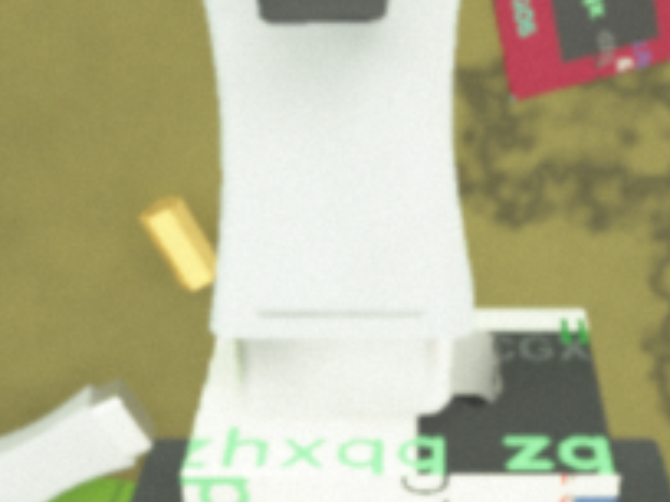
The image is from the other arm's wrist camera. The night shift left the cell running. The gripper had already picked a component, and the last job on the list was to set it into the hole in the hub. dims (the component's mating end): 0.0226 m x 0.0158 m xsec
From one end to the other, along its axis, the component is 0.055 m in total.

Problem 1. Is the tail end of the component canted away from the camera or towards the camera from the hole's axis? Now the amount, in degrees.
4° away
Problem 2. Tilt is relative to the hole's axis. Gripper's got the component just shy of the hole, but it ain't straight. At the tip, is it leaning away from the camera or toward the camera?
Toward
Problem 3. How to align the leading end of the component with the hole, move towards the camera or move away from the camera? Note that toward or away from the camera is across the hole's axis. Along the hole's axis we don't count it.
away
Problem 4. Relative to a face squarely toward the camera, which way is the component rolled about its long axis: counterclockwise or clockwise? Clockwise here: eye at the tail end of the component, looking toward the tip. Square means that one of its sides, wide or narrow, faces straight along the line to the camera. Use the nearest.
clockwise
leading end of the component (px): x=348, y=379
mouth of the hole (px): x=392, y=365
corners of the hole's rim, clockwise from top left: x=293, y=326, x=495, y=326, x=502, y=407, x=279, y=407
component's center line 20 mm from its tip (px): x=342, y=206
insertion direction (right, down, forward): [0.00, 0.84, 0.55]
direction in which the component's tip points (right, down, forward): [0.00, 0.88, 0.48]
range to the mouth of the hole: 14.0 cm
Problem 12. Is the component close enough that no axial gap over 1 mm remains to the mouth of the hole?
yes
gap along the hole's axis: 0.7 mm
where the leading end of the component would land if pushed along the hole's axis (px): x=348, y=384
